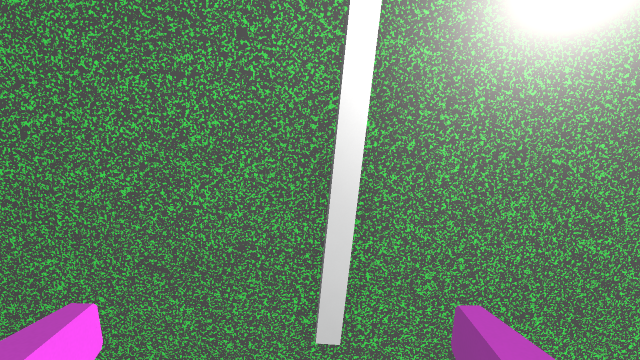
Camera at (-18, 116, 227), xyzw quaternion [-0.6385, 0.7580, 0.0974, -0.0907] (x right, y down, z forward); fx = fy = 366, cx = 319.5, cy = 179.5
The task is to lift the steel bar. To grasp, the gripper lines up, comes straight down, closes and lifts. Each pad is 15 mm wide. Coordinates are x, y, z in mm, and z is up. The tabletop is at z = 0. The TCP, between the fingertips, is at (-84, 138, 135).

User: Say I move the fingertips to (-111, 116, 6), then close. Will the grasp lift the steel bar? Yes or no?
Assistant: Yes
